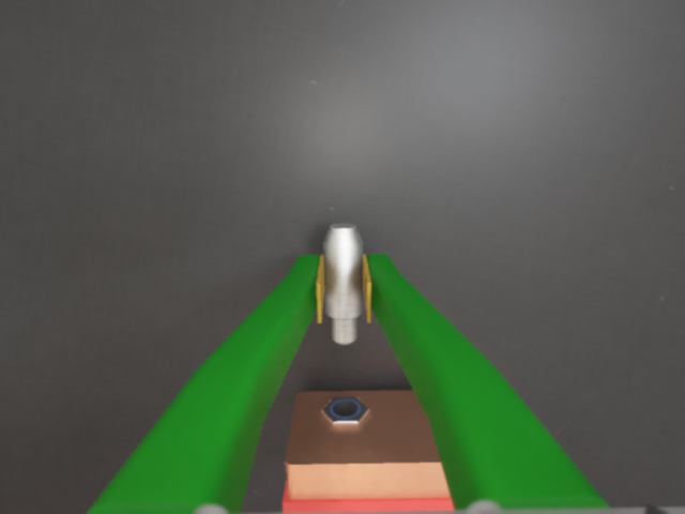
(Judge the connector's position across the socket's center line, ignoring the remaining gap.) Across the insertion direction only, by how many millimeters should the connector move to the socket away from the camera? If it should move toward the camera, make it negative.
-2.9 mm
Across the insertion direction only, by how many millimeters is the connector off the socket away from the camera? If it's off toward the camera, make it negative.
+2.9 mm
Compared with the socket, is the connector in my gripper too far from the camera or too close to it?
It's too far from the camera.
